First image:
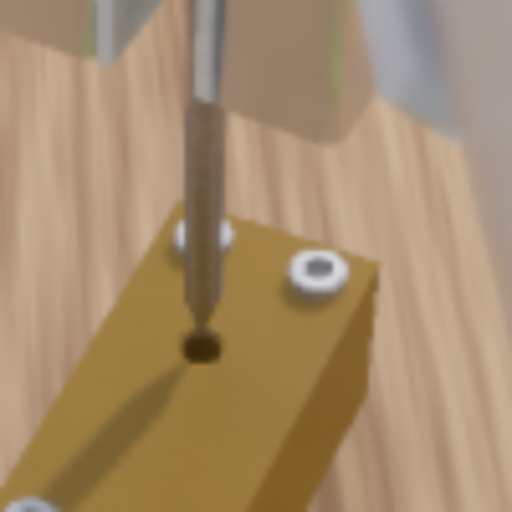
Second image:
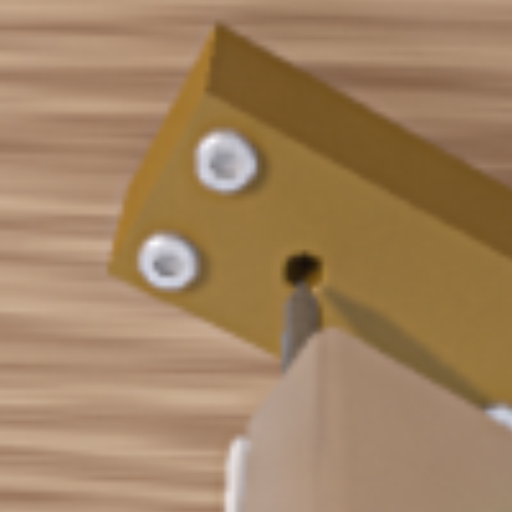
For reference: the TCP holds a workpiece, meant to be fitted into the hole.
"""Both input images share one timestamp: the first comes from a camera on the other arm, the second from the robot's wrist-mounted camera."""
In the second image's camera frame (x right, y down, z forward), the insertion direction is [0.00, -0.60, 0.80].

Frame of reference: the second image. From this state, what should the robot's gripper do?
It's lined up and straight, so slide it straight in.

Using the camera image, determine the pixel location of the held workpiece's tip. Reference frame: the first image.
(201, 331)

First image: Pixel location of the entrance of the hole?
(201, 346)

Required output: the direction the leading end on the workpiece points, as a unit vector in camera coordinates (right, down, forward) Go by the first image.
[0.03, 0.63, 0.78]

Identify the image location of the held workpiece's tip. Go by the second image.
(303, 282)

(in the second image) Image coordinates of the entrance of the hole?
(304, 273)

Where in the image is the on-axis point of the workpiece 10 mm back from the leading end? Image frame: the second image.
(302, 326)

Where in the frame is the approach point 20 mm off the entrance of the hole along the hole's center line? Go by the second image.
(303, 361)

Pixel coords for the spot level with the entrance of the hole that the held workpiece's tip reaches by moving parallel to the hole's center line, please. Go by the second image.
(303, 273)

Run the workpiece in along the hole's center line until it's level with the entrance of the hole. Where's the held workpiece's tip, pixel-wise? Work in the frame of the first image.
(201, 345)
